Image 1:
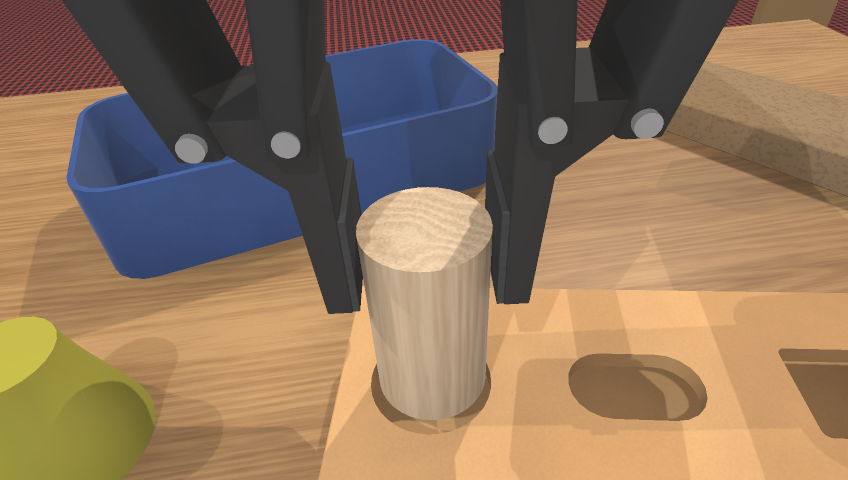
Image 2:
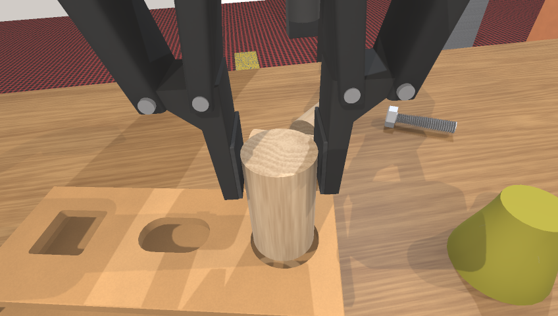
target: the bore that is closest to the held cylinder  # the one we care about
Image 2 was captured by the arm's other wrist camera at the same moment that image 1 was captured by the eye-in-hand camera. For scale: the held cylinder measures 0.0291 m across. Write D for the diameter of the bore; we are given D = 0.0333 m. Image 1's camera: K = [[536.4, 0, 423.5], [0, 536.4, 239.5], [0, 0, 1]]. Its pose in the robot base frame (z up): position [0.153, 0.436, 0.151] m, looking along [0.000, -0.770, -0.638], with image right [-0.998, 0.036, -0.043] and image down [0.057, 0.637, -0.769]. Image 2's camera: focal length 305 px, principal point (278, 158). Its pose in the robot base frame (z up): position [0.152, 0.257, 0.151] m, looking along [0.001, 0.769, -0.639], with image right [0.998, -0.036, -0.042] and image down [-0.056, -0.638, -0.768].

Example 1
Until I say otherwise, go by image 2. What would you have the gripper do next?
It's lined up and straight, so push it straight in.
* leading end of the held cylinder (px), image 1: (432, 372)
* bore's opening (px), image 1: (430, 379)
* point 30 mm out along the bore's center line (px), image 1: (426, 304)
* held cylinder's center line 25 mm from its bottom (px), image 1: (428, 309)
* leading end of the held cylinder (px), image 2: (283, 233)
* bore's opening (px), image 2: (284, 237)
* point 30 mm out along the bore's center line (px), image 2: (282, 194)
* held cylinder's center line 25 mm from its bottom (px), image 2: (281, 198)
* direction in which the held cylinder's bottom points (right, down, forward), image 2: [0.04, 0.77, 0.64]
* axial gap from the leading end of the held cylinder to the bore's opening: 2.9 mm
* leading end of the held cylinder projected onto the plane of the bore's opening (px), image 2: (283, 237)
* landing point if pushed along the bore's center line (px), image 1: (432, 379)
